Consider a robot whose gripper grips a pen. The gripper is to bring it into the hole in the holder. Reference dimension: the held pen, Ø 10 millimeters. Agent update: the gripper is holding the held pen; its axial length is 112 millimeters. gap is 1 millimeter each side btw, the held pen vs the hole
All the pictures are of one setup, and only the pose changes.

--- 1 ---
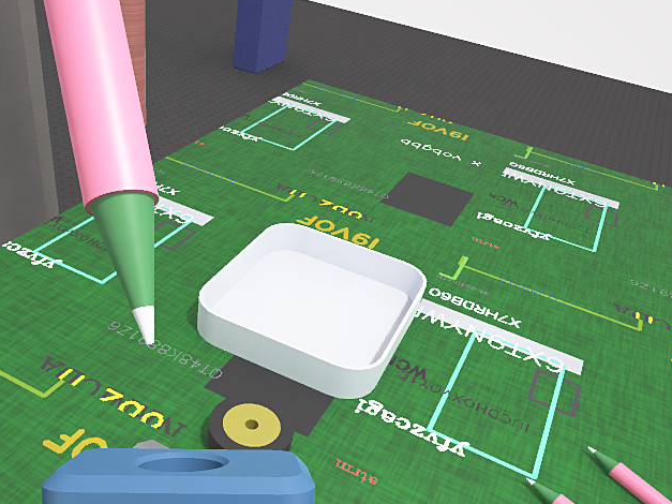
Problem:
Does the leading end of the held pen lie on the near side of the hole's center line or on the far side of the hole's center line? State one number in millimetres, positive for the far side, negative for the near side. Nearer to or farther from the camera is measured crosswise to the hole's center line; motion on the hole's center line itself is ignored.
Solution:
-2.1
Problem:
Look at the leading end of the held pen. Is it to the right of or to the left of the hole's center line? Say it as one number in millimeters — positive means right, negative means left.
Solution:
-4.3
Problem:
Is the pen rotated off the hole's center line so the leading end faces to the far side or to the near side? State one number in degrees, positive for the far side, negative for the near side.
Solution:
-9
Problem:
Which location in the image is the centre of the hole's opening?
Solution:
(181, 461)
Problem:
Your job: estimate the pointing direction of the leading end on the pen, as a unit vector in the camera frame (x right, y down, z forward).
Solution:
[0.20, 0.98, -0.04]

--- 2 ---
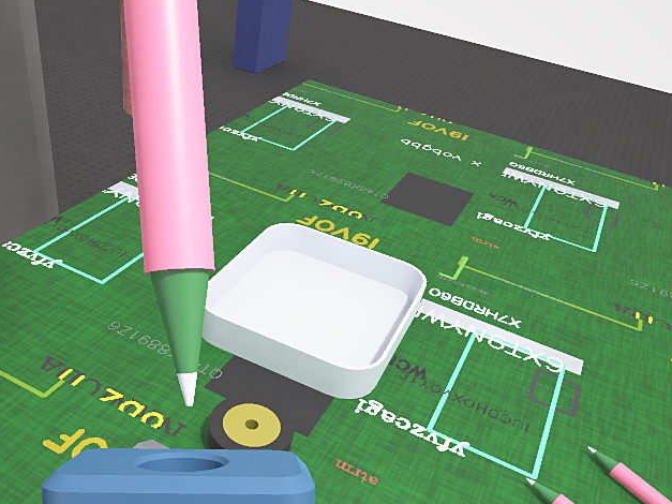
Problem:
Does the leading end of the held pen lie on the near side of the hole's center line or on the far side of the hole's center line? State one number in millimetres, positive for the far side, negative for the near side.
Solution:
+4.2
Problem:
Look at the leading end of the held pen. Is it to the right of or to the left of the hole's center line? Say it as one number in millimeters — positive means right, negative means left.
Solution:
+1.1
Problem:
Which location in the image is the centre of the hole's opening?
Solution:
(181, 461)
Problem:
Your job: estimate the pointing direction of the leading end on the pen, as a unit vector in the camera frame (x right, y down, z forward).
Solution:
[0.06, 0.99, 0.09]

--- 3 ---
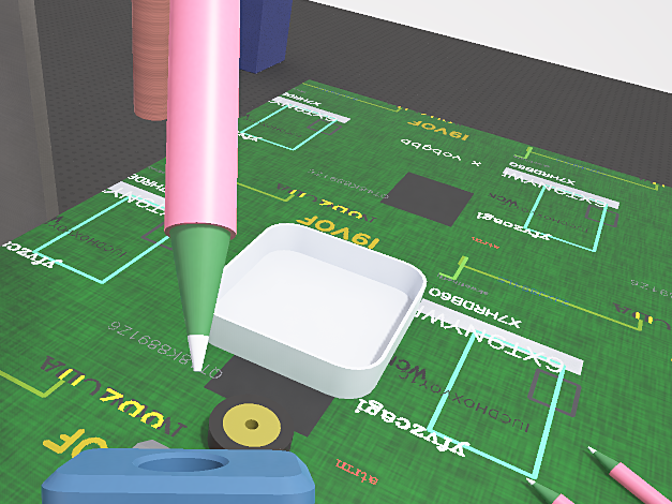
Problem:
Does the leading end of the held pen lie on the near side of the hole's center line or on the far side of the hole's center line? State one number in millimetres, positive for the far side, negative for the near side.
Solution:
-0.5
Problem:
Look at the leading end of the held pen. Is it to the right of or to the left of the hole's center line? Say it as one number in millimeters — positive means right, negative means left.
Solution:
+2.2
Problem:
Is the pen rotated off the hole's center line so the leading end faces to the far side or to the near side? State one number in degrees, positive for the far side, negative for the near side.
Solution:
-8
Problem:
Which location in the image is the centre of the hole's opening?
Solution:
(181, 461)
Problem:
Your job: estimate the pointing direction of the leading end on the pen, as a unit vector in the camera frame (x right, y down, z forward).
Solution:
[-0.02, 1.00, -0.06]

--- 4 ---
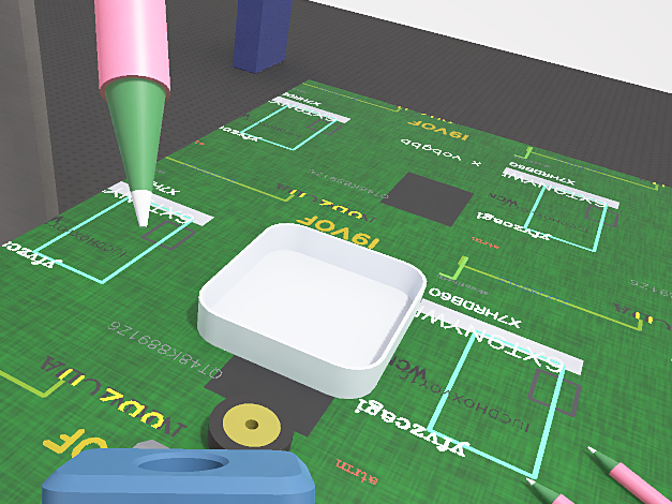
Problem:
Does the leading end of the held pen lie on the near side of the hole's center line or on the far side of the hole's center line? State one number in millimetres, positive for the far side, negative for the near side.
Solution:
+5.2
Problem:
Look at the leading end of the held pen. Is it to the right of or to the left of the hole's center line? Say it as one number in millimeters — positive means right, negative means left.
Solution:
-5.4
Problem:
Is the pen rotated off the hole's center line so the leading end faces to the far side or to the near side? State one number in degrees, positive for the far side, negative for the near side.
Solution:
-6
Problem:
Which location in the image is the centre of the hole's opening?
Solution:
(181, 461)
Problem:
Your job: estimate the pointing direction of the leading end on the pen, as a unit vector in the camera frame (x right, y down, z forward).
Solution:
[0.06, 1.00, -0.02]

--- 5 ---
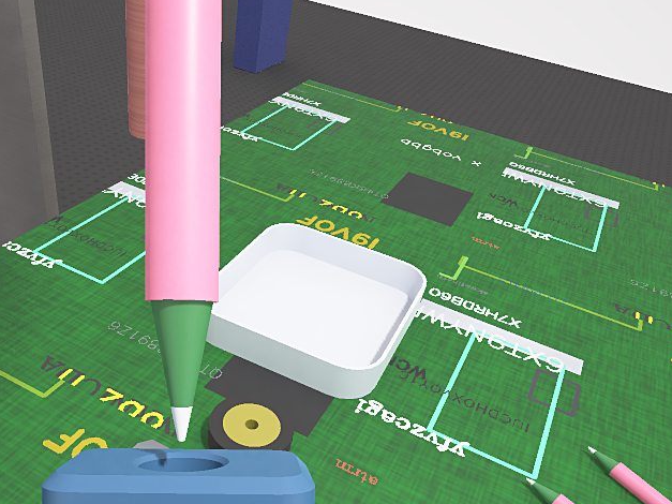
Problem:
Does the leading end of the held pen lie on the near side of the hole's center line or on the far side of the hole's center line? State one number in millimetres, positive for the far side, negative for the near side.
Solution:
0.0
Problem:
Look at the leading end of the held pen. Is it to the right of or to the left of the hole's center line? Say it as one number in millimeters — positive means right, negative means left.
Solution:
0.0
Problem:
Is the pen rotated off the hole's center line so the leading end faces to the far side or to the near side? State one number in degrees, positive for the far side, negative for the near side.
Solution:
0
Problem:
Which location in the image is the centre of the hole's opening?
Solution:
(181, 461)
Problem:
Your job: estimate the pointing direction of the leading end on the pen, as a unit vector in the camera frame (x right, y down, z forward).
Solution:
[-0.01, 1.00, 0.08]

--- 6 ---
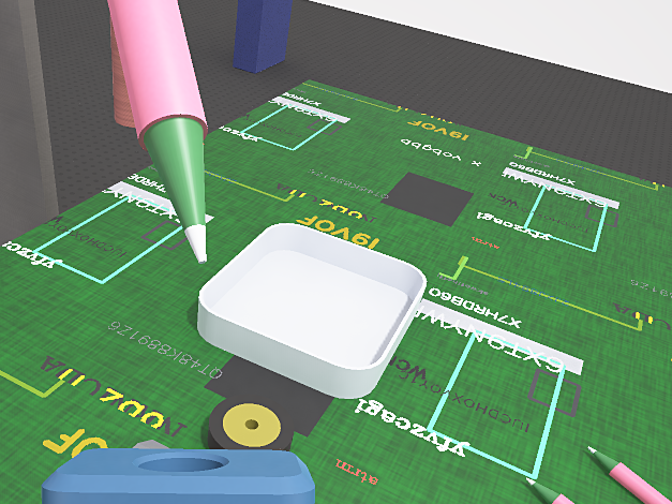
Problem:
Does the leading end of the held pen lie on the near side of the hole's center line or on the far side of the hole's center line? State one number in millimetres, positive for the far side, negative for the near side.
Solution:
+0.4
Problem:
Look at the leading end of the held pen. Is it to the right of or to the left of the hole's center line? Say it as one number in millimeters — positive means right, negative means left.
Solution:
+2.8
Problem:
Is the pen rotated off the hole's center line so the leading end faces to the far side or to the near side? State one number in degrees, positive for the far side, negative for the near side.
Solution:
-15
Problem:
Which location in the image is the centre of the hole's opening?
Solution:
(181, 461)
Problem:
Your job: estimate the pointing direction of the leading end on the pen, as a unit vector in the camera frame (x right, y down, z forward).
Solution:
[0.23, 0.96, -0.15]

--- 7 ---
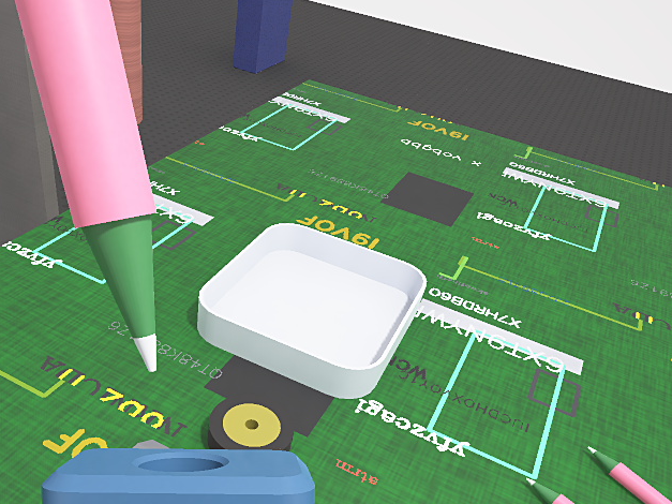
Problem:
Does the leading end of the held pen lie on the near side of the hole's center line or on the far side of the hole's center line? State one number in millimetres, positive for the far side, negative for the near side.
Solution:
-4.3
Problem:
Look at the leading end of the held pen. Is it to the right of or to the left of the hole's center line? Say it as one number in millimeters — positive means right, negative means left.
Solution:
-3.9
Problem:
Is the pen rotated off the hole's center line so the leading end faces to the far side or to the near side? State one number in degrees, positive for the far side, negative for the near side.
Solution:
+11
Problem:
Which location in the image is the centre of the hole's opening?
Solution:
(181, 461)
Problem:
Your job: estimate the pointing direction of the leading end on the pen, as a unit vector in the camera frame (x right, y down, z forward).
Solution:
[0.18, 0.94, 0.29]

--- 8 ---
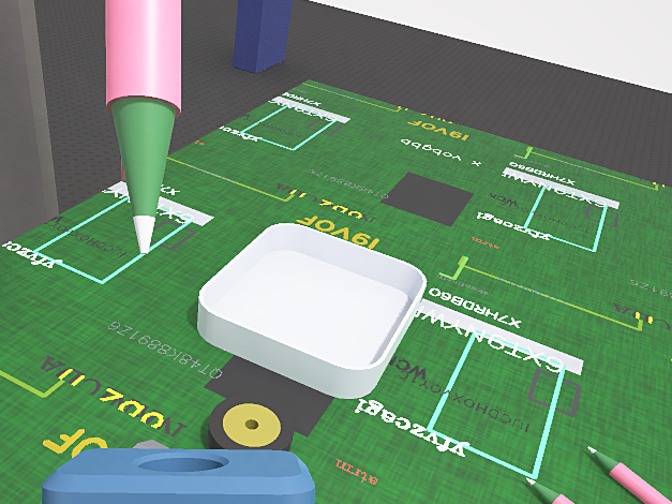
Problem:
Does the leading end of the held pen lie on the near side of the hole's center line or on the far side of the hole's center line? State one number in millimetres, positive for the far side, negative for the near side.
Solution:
+1.9
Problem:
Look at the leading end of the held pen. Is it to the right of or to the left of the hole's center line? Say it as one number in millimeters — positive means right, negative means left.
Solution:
-5.2
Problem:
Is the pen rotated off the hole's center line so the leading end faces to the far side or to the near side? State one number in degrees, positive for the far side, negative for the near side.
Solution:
-1
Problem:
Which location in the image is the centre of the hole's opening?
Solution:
(181, 461)
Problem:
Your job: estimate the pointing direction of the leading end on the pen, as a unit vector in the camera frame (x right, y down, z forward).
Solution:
[-0.01, 1.00, 0.06]
